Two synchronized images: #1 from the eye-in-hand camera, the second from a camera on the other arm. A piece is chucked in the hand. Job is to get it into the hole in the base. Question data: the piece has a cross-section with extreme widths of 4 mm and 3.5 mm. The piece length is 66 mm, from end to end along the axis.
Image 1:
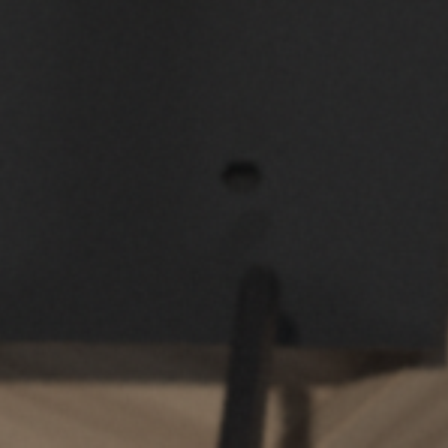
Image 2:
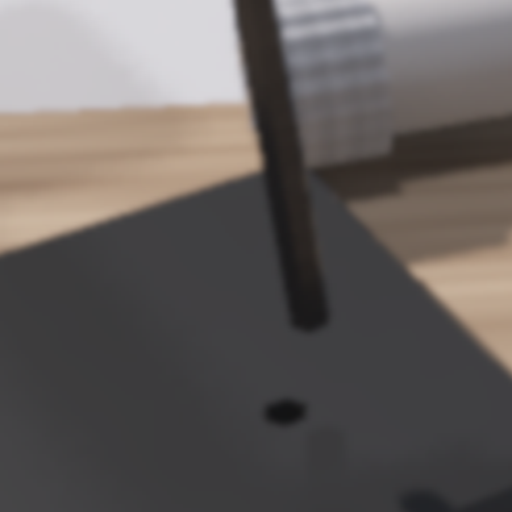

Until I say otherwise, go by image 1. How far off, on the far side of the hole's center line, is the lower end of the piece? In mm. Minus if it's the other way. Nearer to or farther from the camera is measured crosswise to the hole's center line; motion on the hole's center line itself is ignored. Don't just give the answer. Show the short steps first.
Image 1: tip at (261, 278), hole at (241, 177)
Image 2: tip at (310, 320), hole at (285, 412)
Let g be the gap along the axis, d the offset away from image 1's camera, and s the offset to the right in image 1
s ≈ 1.7 mm
In image 1 it looks 9.5 mm out along the axis: 0.55 g + 0.83 d - 0.01 s = 9.5
In image 2 it looks 8.1 mm out along the axis: 0.79 g - 0.55 d + 0.26 s = 8.1
Solving: g = 12.1 mm, d = 3.5 mm
Answer: 3.5

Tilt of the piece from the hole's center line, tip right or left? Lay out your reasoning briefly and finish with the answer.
Tip at (261, 278)
10 mm back along its center line: (251, 353)
If it were straight, that would be at (263, 347)
The difference has a component of 11.5 px left
At about 10.94 px/mm, that's 11.5 / 10.94 = 1.1 mm
Its back end leans asin(1.1 / 10) = 6° that way, so its tip points right
Answer: Right

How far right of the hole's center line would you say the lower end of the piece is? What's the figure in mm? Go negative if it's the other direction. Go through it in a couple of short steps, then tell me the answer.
Tip at (261, 278), hole at (241, 177)
Gap along the axis ≈ 12.0 mm
Pushed straight in, it lands at (259, 206)
Its miss has a component of 16.8 px right
Scale that way ≈ 9.74 px/mm
Offset = 16.8 / 9.74 = 1.7 mm
Answer: 1.7

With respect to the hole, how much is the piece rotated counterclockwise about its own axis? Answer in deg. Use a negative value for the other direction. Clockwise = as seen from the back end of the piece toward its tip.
1

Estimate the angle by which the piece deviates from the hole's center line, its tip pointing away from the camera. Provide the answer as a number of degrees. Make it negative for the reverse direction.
-4
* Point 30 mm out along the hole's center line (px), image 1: (244, 374)
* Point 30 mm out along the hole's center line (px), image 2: (257, 139)
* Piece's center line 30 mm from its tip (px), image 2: (263, 54)
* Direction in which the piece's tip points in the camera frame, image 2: [-0.01, 0.68, 0.73]
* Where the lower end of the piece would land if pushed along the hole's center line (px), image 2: (320, 425)

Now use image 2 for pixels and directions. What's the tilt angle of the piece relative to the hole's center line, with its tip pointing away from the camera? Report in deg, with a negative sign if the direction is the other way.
6

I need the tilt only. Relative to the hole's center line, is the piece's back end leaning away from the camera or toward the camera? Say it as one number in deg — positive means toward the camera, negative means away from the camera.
6
